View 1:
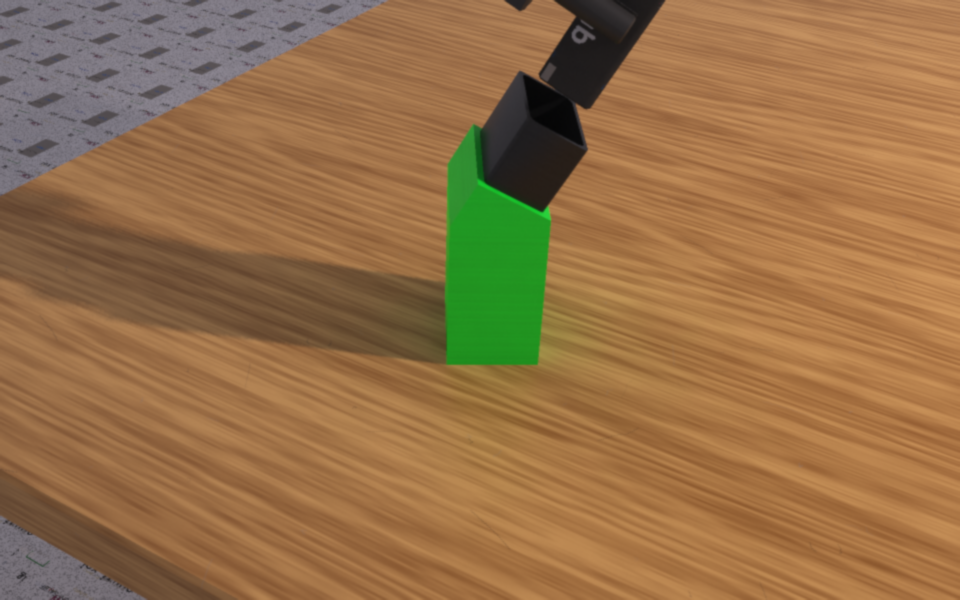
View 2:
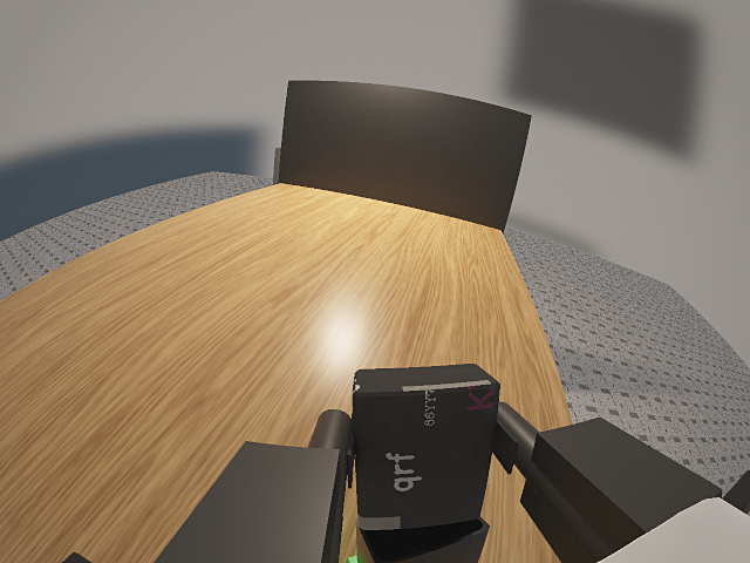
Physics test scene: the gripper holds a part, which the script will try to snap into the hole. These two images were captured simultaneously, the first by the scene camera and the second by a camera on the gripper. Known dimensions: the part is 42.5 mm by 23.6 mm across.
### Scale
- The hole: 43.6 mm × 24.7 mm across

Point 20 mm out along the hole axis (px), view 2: [427, 490]
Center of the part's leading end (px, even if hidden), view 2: [417, 507]
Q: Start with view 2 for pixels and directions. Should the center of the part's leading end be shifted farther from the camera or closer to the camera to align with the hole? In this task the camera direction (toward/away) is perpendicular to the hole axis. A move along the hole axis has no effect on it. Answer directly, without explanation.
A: Farther
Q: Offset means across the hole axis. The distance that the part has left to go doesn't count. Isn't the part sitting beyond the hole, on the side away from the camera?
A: No
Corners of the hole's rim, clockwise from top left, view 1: [522, 72], [571, 100], [584, 148], [530, 119]
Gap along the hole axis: 12.1 mm
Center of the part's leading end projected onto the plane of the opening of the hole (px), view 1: [552, 106]
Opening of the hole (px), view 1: [552, 109]
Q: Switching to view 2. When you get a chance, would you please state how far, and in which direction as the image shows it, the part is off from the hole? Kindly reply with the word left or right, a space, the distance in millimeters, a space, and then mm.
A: left 2.9 mm
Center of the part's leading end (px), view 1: [569, 81]
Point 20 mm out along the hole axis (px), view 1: [580, 67]
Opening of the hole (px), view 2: [422, 526]
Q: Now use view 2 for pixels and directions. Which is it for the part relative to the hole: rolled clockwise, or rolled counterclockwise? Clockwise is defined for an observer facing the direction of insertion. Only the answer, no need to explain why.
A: Clockwise
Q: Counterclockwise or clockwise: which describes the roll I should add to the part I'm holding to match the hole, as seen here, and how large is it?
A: Counterclockwise, 17°.
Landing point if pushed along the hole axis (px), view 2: [415, 528]
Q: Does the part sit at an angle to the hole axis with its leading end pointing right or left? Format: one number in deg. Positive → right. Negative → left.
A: 1
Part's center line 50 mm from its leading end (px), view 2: [423, 387]
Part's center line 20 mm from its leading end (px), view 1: [598, 38]
